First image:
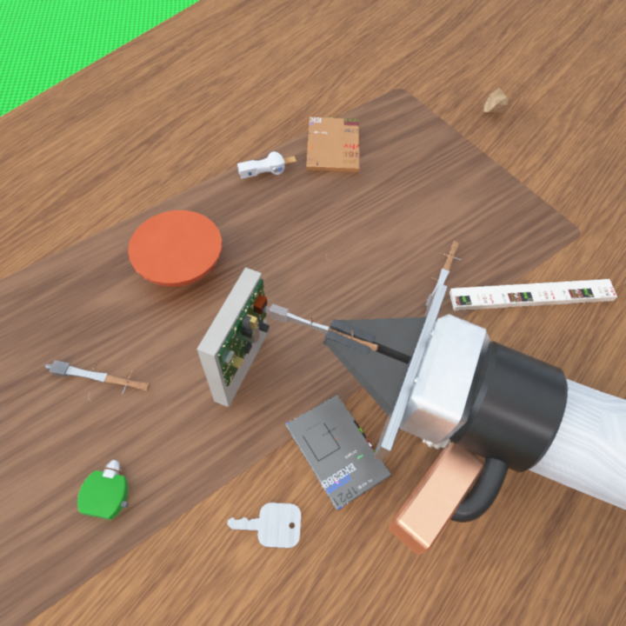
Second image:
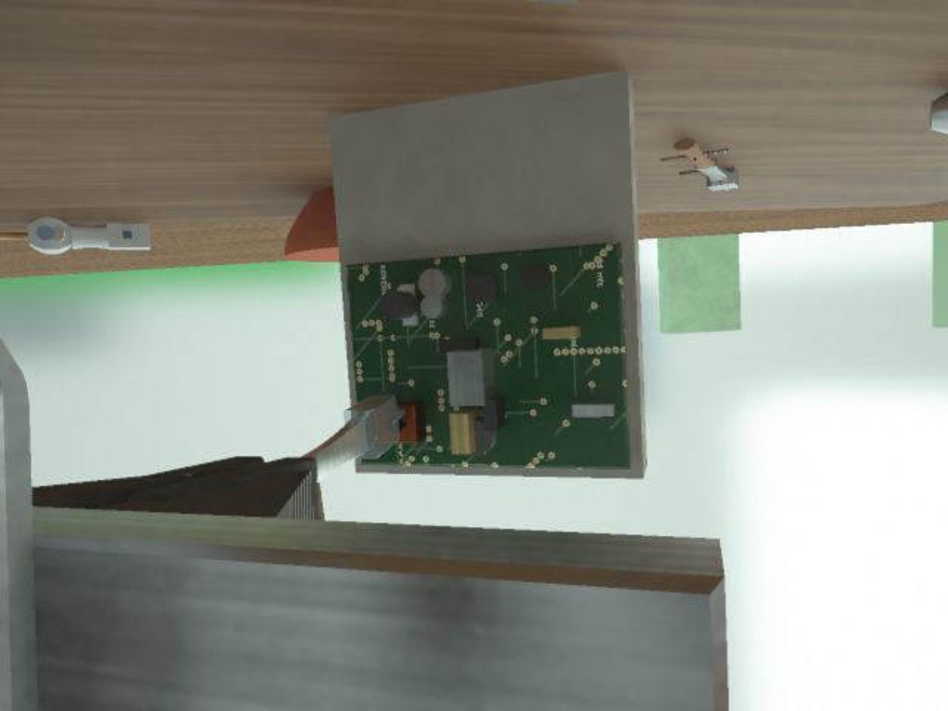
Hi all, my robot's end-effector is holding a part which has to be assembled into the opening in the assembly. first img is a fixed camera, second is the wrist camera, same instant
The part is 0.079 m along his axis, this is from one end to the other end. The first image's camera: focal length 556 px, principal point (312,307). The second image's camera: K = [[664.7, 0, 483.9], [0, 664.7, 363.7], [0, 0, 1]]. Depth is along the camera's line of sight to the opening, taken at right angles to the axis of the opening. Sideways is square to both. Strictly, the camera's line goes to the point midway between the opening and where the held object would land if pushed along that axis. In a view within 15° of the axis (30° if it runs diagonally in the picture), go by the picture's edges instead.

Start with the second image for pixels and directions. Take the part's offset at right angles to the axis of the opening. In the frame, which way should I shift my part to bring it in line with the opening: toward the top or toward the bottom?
bottom
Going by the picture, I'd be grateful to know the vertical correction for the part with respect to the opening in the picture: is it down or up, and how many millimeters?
Down, 2.6 mm
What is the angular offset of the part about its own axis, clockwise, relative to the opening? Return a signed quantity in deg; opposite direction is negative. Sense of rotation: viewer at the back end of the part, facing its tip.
0
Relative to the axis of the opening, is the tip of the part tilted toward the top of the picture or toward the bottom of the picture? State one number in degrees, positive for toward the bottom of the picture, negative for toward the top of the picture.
-6
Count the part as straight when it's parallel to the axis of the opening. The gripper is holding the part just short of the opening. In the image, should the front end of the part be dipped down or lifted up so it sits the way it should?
down
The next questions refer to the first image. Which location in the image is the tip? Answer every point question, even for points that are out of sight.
(265,308)
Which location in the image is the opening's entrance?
(264,306)
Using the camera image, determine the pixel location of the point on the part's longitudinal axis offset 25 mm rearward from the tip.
(299,320)
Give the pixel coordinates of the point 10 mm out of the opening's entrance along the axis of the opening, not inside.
(278,311)
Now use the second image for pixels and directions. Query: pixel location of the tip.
(393,411)
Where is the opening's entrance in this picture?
(394,424)
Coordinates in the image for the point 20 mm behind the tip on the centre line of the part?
(352,440)
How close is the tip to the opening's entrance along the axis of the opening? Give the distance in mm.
0.4 mm
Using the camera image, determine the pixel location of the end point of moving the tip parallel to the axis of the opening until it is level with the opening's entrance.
(394,411)
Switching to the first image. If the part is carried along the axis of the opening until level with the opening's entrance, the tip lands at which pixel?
(264,308)
